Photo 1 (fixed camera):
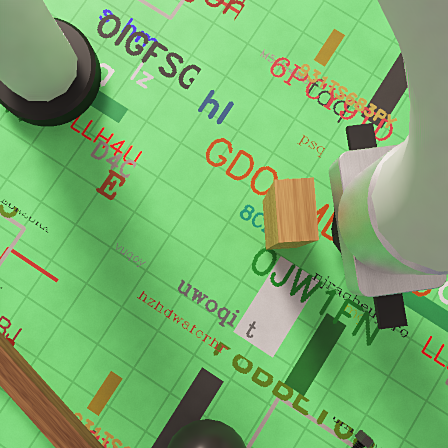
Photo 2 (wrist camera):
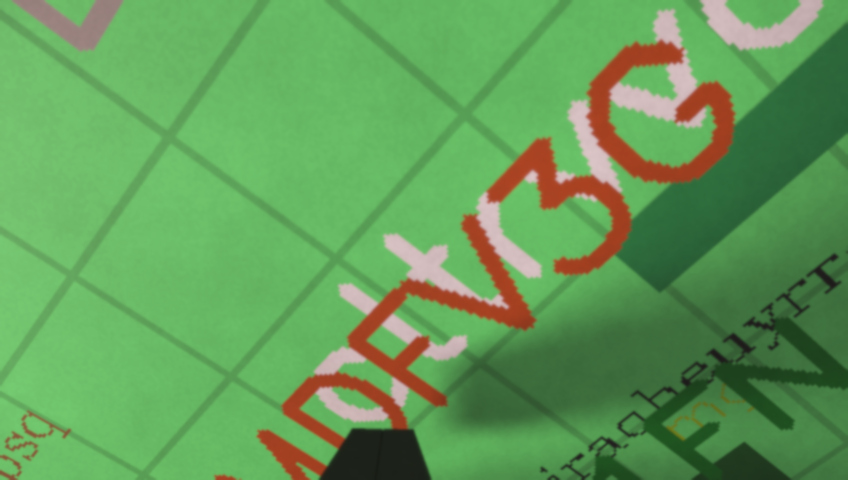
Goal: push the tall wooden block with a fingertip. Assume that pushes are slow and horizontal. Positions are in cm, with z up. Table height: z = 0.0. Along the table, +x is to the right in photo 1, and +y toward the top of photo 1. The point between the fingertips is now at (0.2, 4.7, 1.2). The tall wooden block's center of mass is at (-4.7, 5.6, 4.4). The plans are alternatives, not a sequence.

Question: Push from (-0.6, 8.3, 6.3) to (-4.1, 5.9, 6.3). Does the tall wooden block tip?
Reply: Yes.

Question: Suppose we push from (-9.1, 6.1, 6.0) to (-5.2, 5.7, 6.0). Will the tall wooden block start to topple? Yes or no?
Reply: Yes

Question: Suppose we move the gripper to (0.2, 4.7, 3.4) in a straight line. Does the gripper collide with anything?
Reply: No.
